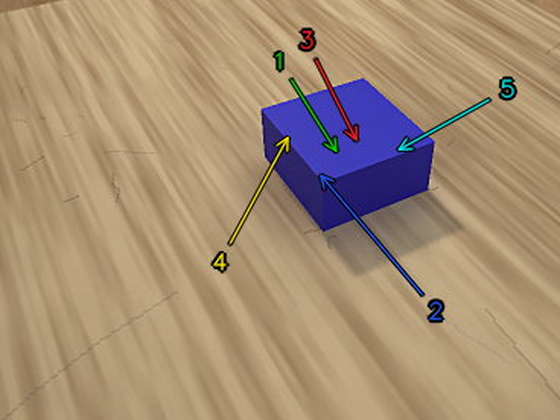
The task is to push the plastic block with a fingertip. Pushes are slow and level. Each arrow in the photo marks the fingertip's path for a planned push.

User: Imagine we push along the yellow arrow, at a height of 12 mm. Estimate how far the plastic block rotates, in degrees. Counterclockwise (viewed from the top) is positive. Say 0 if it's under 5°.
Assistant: -26
